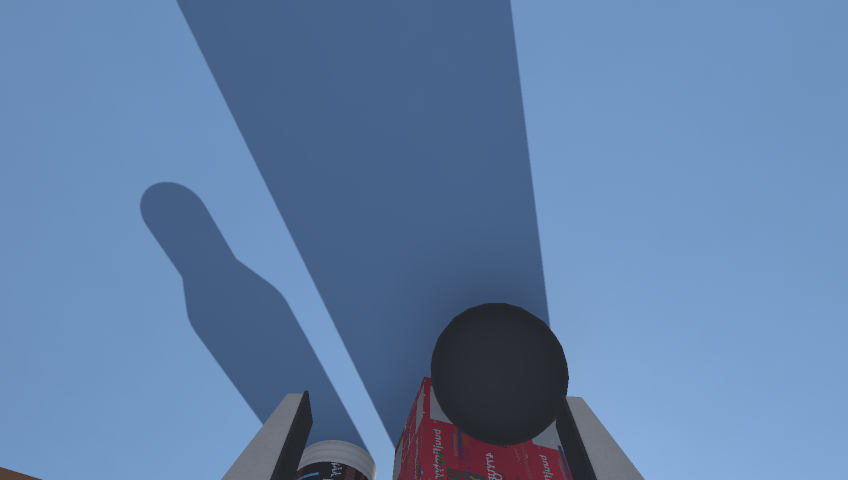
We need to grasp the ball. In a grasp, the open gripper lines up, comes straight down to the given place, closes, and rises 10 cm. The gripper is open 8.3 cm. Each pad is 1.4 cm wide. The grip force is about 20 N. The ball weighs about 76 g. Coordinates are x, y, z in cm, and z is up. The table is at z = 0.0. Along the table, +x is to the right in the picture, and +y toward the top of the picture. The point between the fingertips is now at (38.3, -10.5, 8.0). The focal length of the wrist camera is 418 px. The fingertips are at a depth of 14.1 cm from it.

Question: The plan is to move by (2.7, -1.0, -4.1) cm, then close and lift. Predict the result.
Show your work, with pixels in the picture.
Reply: Open fingertips: (400, 352) and (591, 354)
Their height above the table: 3.8 cm
Way in: clear.
The fingers overlap it by 2.3 cm from their tips.
Width at the pads: 5.5 cm
Once gripped, the pads press on it about 20° from head-on.
Weight: about 76 g
Center of mass: (497, 370), 1.6 cm horizontally from the middle of where it's gripped
The pads can hold that.
Answer: It's held firmly, and lifts cleanly.

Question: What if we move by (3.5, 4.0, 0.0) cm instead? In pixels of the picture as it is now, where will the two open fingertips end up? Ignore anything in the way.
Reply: (412, 307) and (694, 309)

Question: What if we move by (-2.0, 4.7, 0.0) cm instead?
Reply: (225, 283) and (508, 285)

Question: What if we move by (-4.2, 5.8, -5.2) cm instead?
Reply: (224, 194) and (432, 194)

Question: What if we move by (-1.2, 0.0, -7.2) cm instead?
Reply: (326, 295) and (494, 296)

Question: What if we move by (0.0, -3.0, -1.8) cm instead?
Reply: (330, 427) and (536, 430)

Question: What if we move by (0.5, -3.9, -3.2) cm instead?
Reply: (350, 417) and (537, 420)

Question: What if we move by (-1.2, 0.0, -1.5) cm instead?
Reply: (290, 374) and (515, 377)
